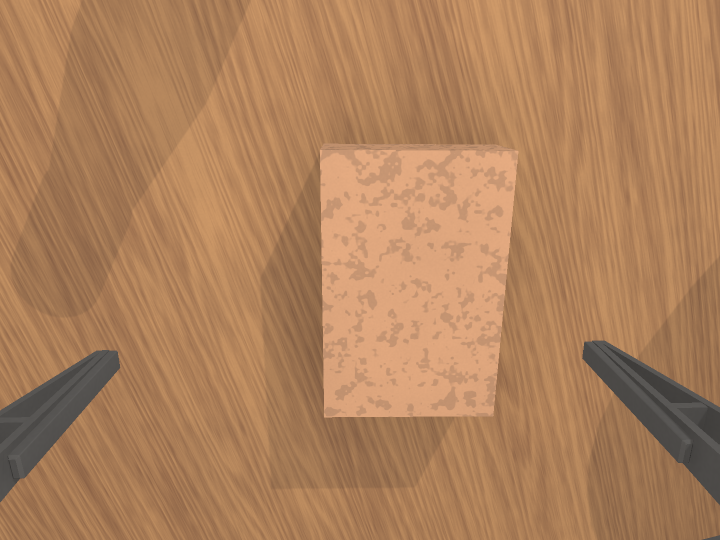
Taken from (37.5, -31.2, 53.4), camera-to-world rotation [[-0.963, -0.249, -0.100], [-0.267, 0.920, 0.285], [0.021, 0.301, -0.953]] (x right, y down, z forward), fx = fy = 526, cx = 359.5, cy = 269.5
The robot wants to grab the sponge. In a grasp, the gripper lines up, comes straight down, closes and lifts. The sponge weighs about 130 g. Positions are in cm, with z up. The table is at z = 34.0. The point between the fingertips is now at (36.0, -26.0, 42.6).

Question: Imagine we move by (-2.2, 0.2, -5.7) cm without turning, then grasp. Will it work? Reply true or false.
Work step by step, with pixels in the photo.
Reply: Open fingertips: (256, 300) and (568, 294)
Their height above the table: 2.9 cm
Way in: clear.
Between the pads: nothing. They close 0.2 cm short of it.
Answer: false

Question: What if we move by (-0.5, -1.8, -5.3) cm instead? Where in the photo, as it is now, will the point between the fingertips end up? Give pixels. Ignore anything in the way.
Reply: (382, 231)

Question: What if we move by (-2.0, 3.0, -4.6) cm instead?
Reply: (387, 383)
